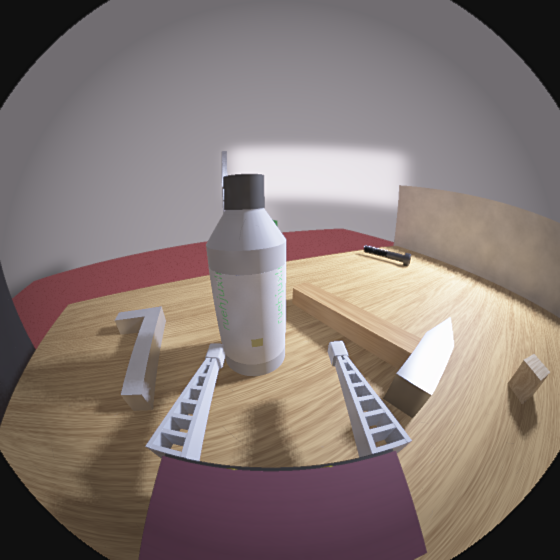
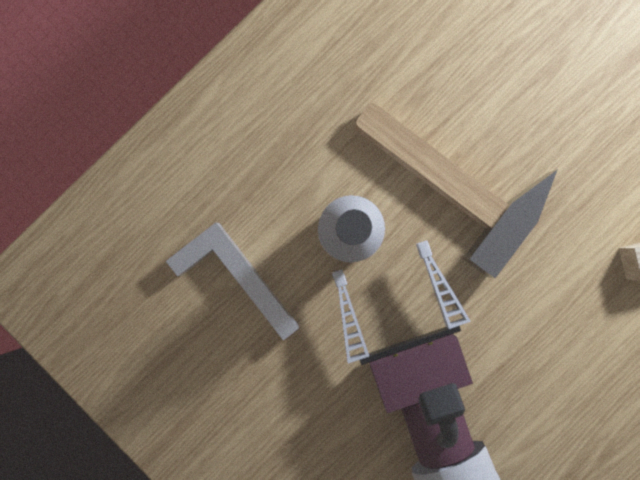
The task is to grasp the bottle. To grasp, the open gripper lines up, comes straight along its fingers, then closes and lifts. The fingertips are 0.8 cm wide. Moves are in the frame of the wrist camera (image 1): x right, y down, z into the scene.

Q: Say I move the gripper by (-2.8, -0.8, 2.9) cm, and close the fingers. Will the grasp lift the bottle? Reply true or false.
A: true

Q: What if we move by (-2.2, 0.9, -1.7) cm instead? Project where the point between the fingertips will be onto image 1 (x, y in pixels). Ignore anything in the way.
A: (241, 369)

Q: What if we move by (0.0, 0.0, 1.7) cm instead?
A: (276, 342)

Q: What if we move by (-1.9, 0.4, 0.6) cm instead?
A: (250, 351)

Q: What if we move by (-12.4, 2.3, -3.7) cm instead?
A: (110, 376)

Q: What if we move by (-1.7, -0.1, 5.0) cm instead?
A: (259, 330)

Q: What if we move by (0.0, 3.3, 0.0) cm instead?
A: (277, 389)

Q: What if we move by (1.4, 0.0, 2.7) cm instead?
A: (293, 338)

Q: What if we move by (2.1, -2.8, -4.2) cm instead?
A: (318, 324)
